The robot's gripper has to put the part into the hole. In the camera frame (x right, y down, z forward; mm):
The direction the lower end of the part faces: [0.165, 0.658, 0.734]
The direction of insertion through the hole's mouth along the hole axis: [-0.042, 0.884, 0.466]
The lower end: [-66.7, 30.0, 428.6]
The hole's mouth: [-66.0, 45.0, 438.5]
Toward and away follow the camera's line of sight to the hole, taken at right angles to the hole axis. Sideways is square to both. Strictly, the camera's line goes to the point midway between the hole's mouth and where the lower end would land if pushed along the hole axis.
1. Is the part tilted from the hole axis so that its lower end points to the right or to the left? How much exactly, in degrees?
Right, 15°

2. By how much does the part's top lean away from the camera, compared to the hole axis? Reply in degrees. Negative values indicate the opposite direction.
-19

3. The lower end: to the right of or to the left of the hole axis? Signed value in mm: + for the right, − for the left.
-1.7

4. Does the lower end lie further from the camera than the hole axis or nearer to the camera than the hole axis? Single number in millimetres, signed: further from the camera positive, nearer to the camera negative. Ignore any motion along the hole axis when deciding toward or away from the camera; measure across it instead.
-1.6
